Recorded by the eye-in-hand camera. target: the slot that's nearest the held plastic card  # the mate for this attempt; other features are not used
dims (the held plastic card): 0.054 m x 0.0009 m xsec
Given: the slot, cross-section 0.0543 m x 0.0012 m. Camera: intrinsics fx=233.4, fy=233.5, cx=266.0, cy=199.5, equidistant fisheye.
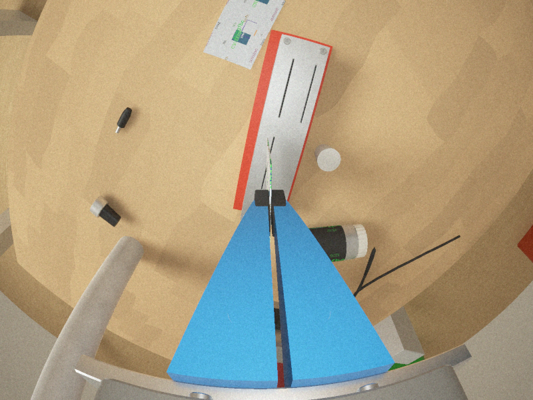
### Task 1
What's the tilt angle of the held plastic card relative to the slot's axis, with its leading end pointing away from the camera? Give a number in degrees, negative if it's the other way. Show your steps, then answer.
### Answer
If it were straight, the held plastic card would be seen about 20° from end-on
It's seen about 17° from end-on
Its back end leans 20 - 17 = 3° toward the camera, so its leading end points away from the camera
Final answer: 3
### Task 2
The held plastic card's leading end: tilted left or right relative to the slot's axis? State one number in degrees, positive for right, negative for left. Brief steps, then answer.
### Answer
Leading end at [267, 167]
50 mm back along its center line: [268, 187]
If it were straight, that would be at [267, 191]
The difference has a component of 1.0 px right
At about 1.43 px/mm, that's 1.0 / 1.43 = 0.7 mm
Its back end leans asin(0.7 / 50) = 1° that way, so its leading end points left
Final answer: -1
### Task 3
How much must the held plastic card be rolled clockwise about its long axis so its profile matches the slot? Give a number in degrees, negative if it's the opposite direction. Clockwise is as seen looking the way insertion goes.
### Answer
12
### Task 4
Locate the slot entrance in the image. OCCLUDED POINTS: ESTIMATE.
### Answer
[267, 164]
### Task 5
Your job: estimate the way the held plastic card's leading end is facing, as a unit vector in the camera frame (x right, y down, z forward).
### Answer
[-0.02, -0.42, 0.91]
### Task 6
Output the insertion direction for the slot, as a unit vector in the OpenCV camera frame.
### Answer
[-0.01, -0.48, 0.88]
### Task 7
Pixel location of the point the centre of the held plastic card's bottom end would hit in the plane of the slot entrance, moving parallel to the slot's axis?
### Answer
[266, 162]
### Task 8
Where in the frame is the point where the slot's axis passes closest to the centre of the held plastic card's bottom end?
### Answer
[267, 168]
